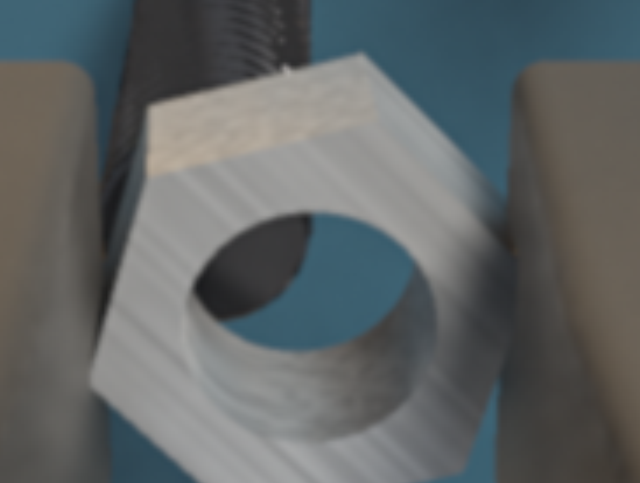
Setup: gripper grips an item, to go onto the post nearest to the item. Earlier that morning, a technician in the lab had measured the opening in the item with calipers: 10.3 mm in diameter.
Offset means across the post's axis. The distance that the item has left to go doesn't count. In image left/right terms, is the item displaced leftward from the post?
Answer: No
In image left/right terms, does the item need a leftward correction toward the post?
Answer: Yes
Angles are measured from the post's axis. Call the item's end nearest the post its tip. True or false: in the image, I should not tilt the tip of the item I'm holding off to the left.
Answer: True
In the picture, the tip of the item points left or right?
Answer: left
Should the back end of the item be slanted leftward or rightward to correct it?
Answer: It should be slanted leftward.
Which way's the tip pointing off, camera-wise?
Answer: Away from the camera.
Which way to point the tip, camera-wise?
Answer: Toward the camera.
